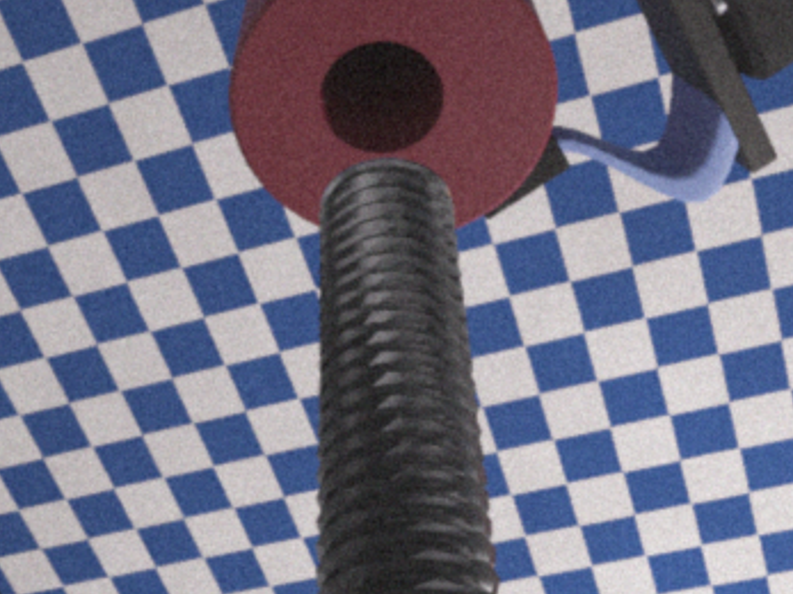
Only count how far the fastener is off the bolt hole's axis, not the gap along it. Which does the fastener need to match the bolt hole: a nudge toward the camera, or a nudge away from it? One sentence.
It needs a nudge toward the camera.

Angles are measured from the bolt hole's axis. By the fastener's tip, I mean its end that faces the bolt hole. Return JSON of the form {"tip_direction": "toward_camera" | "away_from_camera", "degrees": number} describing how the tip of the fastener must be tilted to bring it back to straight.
{"tip_direction": "away_from_camera", "degrees": 12}

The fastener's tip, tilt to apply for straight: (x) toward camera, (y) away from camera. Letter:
y

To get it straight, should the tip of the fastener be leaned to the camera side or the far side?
Lean it 12° to the far side.
